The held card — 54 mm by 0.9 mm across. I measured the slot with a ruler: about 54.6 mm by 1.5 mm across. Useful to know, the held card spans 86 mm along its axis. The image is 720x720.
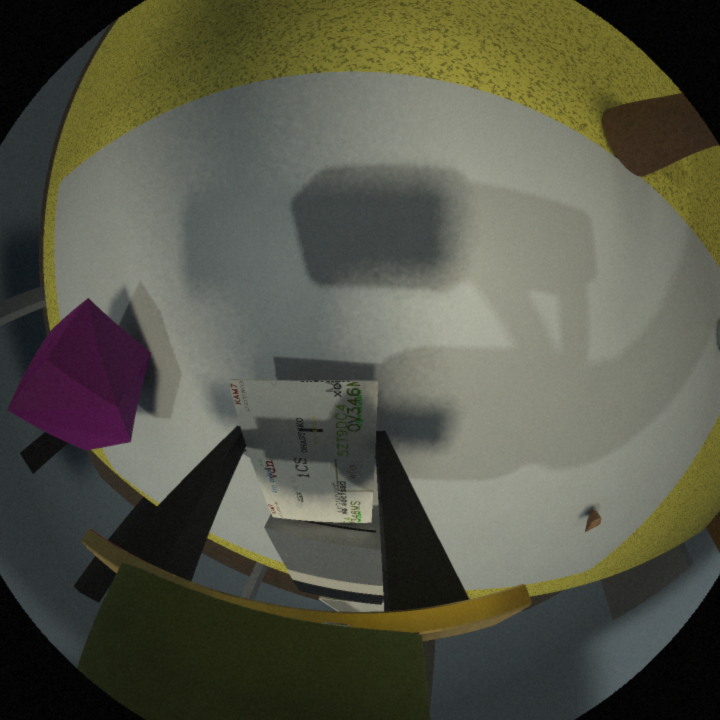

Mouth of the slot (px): [325, 524]
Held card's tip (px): [320, 521]
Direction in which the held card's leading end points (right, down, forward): [0.00, 0.92, 0.39]
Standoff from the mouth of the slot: 2 mm
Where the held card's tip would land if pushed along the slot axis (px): [321, 523]
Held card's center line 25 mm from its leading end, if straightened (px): [315, 494]
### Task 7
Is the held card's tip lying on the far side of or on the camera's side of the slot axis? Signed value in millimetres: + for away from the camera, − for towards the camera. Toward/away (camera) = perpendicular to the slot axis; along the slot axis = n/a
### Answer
1
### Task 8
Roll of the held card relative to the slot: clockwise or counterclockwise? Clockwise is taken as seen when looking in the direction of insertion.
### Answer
Counterclockwise
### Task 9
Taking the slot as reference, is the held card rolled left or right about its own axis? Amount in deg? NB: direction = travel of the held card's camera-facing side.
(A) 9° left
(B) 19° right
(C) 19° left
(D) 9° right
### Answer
D
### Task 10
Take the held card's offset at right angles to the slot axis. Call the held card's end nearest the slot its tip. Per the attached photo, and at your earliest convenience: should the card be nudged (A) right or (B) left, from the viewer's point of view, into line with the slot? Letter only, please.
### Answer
A
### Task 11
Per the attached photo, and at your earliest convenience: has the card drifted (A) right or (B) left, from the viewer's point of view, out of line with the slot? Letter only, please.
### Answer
B
